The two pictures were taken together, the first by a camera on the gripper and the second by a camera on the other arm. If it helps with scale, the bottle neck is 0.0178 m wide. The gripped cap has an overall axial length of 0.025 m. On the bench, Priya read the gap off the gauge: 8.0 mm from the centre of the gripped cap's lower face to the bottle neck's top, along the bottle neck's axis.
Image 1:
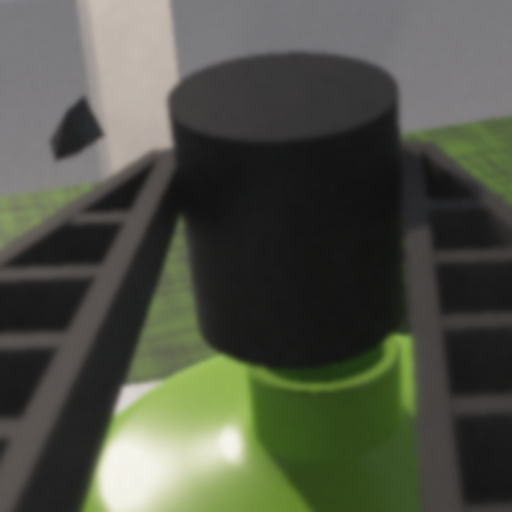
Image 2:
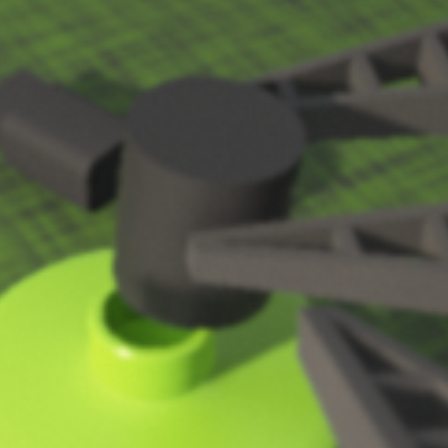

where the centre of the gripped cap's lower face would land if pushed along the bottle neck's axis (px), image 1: [307, 375]

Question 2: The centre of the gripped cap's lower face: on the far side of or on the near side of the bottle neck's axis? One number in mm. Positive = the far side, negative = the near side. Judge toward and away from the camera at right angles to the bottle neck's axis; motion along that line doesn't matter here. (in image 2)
-0.5
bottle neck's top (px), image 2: [152, 312]

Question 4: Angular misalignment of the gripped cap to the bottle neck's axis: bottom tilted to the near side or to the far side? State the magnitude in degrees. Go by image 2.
1° to the near side
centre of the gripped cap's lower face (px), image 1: [302, 311]
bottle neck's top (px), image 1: [323, 351]
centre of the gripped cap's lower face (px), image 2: [193, 274]
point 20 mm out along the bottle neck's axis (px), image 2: [153, 205]
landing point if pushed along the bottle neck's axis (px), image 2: [191, 315]
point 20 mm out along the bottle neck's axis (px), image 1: [312, 189]
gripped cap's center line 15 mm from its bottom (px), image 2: [206, 190]
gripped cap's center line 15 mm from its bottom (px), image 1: [292, 187]

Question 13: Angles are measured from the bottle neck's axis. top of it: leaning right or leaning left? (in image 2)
right

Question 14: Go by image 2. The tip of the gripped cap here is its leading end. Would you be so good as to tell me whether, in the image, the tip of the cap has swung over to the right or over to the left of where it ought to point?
It has swung 5° over to the left.

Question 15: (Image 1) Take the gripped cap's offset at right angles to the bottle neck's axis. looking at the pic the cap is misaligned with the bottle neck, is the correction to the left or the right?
to the right

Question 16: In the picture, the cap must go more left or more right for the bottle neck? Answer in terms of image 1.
More right
